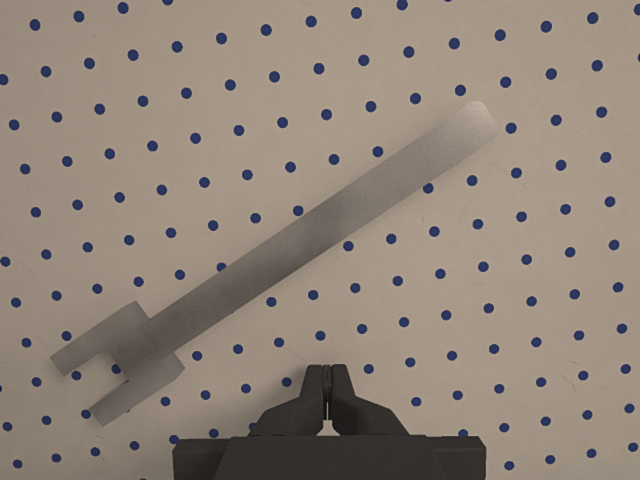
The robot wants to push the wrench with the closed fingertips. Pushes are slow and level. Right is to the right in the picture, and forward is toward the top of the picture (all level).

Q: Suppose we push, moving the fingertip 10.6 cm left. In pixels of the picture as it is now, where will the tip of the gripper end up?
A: (87, 379)

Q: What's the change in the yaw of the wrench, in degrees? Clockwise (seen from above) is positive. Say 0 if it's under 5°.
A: 17
